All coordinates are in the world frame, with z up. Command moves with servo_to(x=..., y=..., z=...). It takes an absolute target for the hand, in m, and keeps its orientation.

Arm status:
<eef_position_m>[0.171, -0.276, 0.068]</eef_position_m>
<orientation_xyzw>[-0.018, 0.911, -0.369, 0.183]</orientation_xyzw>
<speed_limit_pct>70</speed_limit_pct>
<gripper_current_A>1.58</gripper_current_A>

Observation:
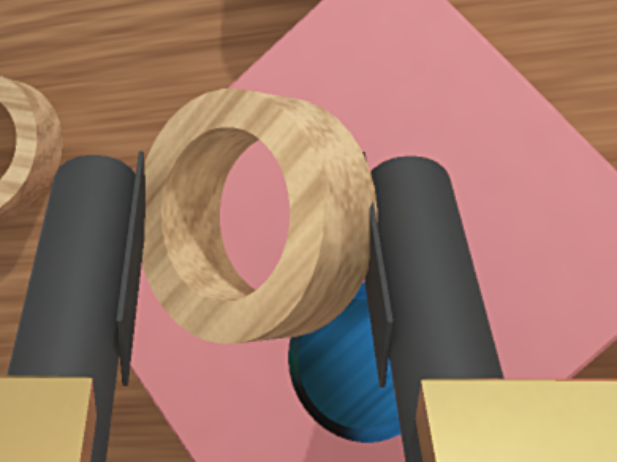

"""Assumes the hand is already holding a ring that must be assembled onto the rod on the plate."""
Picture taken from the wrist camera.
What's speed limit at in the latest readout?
70%
